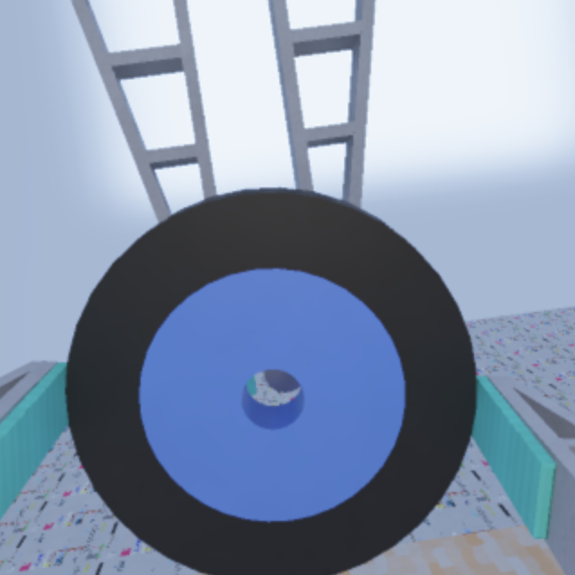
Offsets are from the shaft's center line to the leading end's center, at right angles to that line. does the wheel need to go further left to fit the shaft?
no
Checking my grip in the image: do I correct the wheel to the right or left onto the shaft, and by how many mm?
Right, 1.9 mm
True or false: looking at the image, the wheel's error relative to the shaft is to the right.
False
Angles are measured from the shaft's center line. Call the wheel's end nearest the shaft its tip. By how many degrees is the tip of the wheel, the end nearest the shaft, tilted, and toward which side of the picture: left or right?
3° to the right
